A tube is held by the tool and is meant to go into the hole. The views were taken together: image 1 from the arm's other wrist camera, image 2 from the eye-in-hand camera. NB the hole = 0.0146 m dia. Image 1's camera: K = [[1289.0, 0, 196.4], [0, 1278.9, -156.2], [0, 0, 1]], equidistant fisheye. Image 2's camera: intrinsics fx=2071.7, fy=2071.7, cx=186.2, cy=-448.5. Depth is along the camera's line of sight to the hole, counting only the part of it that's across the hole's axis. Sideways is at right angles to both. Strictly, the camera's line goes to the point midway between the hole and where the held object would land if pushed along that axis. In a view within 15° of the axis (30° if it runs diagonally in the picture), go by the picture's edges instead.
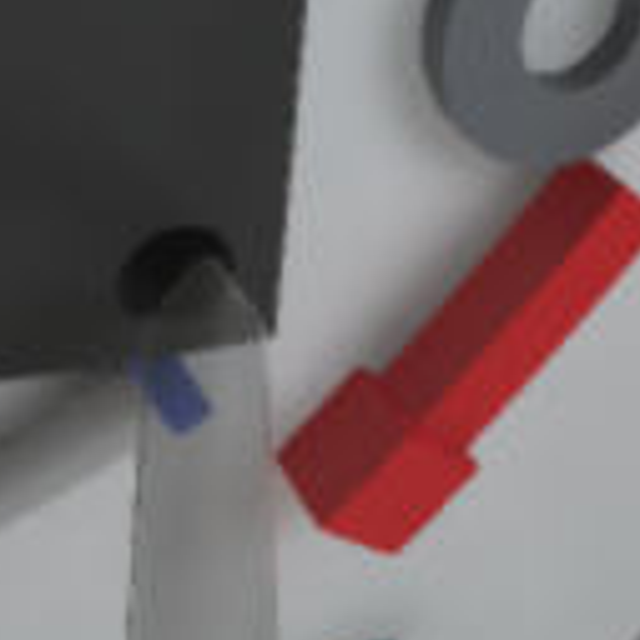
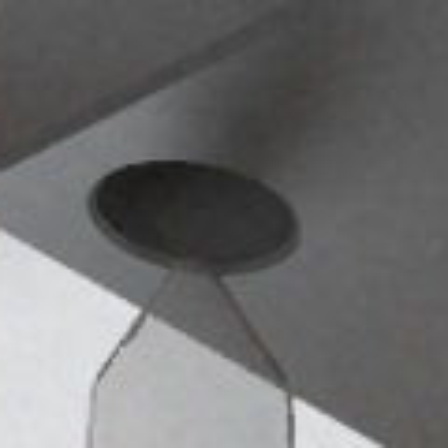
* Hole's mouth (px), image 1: (178, 277)
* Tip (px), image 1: (206, 266)
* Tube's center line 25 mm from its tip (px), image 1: (204, 416)
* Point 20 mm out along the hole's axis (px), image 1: (235, 373)
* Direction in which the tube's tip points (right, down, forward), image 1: [0.01, -0.39, 0.92]
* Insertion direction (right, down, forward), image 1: [-0.33, -0.27, 0.90]
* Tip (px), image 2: (192, 275)
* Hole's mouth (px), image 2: (193, 219)
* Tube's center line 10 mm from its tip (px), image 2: (191, 379)
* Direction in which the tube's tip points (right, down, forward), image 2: [0.01, -0.39, 0.92]
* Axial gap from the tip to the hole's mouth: 2.3 mm
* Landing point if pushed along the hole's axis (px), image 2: (197, 247)
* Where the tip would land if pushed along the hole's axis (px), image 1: (200, 256)
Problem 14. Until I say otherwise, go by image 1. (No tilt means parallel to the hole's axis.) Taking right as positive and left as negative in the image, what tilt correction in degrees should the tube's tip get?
-21.0°
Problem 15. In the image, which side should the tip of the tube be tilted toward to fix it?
Left
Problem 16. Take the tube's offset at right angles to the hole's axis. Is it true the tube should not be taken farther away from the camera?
No
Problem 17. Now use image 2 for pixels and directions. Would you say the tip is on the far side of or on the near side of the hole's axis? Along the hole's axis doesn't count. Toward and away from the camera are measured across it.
Far side
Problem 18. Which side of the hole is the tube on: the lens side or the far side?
the far side
